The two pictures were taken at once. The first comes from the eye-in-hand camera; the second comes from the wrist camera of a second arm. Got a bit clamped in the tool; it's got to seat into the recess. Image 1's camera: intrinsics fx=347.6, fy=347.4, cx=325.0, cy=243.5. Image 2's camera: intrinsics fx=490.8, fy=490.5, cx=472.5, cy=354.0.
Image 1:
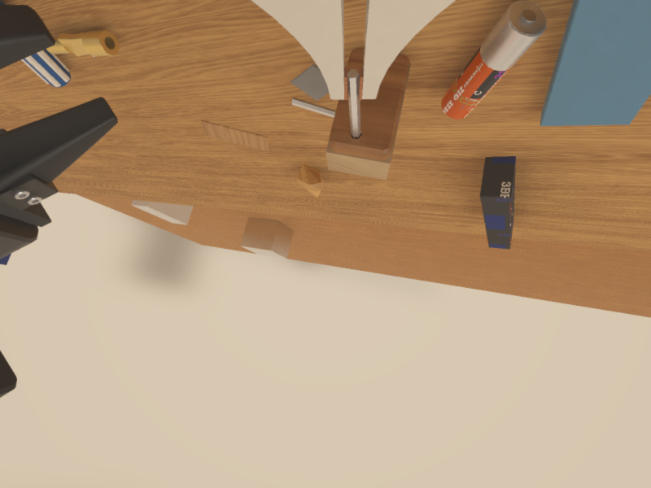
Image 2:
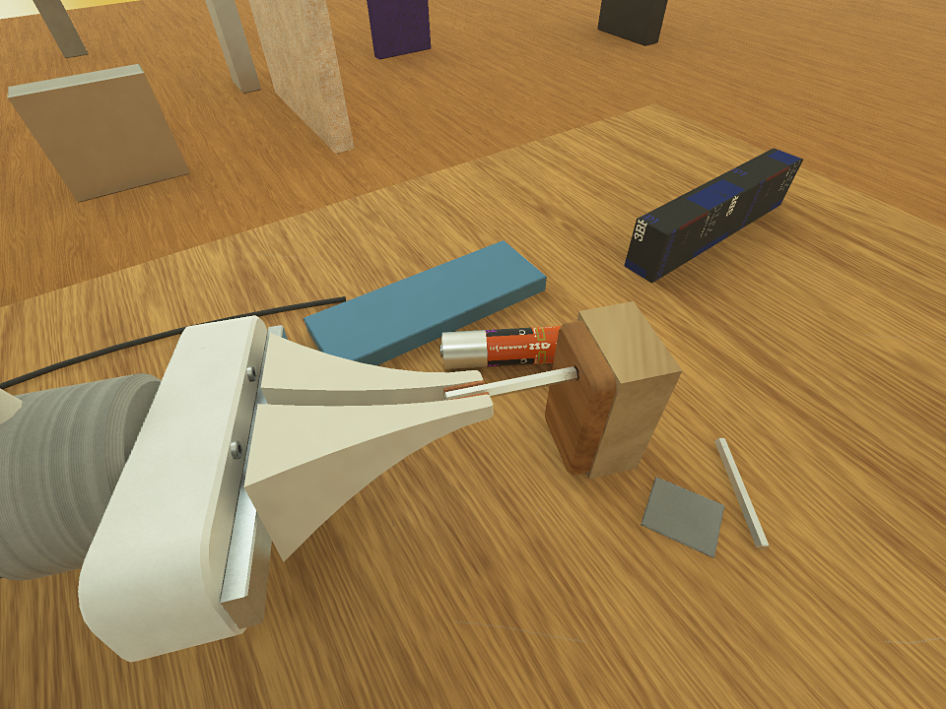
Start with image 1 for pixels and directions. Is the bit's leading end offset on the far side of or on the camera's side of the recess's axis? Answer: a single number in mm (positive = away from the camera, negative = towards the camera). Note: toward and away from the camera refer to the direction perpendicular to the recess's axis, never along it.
0.1
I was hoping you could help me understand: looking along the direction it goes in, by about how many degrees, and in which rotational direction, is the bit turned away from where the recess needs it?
11° counterclockwise
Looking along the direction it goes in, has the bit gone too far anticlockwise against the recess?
Yes
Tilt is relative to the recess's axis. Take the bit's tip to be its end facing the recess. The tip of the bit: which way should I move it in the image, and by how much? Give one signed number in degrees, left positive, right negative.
3°
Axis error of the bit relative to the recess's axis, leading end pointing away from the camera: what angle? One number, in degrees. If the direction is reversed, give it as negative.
2
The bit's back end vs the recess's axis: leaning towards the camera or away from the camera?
Towards
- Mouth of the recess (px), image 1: (355, 134)
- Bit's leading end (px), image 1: (355, 133)
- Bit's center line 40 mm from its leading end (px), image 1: (353, 84)
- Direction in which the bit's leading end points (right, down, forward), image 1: [0.11, 0.19, 0.98]
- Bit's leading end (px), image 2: (575, 373)
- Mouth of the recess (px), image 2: (575, 372)
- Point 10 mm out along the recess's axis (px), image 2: (548, 378)
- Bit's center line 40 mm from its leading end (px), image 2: (465, 395)
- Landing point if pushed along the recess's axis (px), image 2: (575, 373)
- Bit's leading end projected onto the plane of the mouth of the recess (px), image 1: (355, 133)
